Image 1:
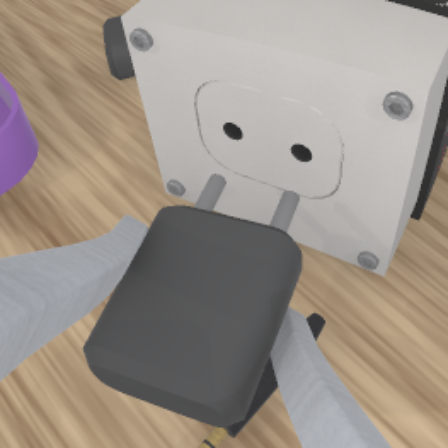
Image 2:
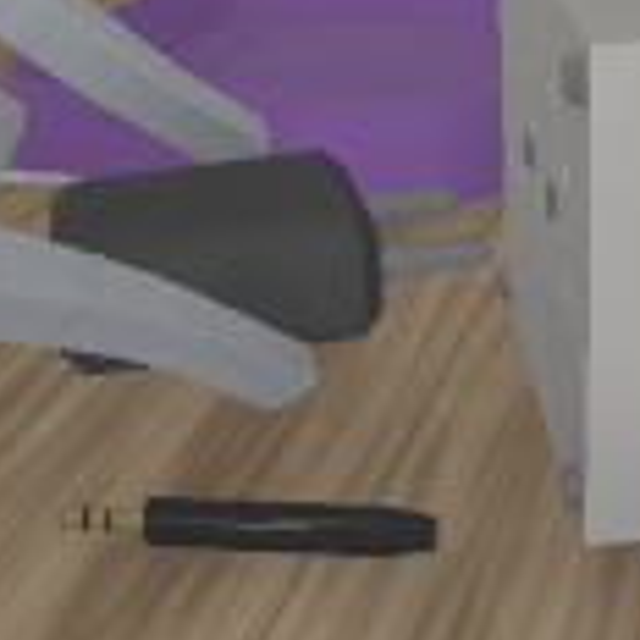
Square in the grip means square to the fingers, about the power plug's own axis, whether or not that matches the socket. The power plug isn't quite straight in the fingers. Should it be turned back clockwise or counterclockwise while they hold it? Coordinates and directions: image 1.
It should be turned back clockwise, 29 degrees.

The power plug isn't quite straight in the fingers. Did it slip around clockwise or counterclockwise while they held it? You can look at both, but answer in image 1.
It slipped around counterclockwise, 29 degrees.

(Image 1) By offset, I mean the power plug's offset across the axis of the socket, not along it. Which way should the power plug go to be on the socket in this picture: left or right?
left

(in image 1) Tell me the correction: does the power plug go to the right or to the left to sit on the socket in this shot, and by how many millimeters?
To the left, 4 millimeters

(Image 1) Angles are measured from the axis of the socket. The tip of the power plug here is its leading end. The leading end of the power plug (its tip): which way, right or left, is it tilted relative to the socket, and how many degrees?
Left, 7°

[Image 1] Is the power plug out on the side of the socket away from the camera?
Yes

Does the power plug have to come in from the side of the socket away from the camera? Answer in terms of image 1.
Yes

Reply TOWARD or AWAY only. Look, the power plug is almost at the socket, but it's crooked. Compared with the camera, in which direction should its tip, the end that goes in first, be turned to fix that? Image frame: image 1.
TOWARD
